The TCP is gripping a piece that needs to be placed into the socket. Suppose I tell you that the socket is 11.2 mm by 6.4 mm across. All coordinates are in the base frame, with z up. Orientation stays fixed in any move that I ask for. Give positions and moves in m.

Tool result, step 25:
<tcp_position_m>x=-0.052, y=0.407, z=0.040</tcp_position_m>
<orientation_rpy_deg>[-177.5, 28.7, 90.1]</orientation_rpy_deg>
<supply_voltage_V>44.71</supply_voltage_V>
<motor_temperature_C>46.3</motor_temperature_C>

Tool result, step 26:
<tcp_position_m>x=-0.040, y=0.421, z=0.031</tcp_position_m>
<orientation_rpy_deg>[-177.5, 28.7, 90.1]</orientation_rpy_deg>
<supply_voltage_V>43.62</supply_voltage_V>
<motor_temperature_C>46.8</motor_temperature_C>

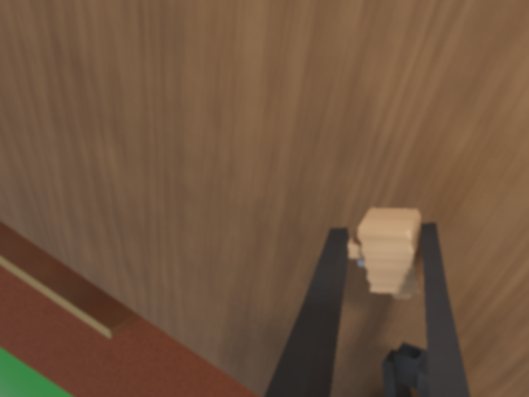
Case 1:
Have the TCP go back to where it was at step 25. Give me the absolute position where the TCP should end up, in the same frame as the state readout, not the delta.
x=-0.052, y=0.407, z=0.040
